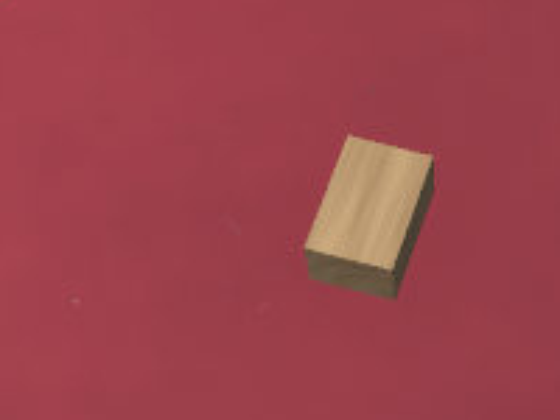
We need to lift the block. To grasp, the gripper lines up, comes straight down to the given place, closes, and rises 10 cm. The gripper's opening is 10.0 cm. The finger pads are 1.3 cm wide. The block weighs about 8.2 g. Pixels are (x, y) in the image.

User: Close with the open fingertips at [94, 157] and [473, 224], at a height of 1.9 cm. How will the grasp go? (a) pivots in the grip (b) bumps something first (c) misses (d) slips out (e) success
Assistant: c
